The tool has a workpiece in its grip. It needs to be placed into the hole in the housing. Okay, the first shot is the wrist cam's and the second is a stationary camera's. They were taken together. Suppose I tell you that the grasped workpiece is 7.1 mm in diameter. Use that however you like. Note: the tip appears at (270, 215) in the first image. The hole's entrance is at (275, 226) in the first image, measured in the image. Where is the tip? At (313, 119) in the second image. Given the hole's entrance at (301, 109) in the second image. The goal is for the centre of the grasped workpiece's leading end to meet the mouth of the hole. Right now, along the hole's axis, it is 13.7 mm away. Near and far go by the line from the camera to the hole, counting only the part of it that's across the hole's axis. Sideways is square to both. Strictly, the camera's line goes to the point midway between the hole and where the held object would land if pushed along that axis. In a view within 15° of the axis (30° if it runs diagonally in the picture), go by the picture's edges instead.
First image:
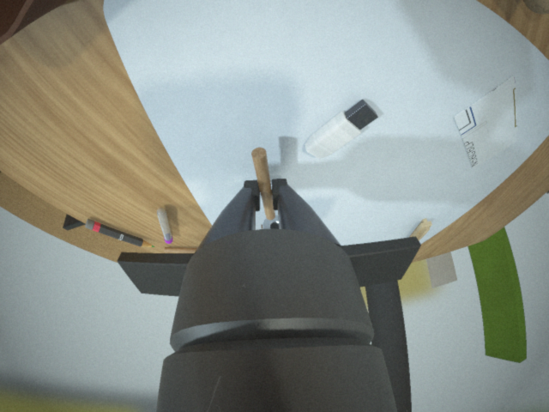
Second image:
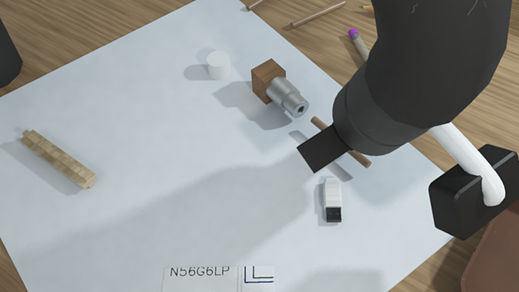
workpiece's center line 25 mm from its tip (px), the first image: (267, 198)
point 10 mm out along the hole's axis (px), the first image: (274, 220)
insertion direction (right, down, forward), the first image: [0.01, 0.48, 0.88]
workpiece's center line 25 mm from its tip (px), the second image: (332, 135)
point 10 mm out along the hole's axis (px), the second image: (308, 116)
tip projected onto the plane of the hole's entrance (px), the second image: (303, 110)
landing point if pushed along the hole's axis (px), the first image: (270, 223)
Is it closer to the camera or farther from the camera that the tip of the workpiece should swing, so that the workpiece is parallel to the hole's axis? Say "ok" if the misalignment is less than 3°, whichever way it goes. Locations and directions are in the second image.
ok
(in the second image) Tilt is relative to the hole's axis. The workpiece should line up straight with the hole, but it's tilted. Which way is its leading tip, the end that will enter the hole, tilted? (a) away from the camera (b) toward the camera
b
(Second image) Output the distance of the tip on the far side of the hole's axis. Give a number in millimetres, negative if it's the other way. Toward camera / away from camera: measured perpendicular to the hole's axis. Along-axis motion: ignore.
4
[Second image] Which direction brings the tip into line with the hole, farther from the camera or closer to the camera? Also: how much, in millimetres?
4 mm closer
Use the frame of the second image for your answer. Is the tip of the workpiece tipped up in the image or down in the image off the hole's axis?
down
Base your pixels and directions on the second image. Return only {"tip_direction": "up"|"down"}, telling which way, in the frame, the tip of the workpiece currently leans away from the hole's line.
{"tip_direction": "down"}
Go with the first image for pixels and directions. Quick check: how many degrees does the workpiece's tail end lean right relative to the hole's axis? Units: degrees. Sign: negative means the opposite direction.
-3
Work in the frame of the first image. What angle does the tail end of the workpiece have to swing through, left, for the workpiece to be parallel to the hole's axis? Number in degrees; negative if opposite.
-3
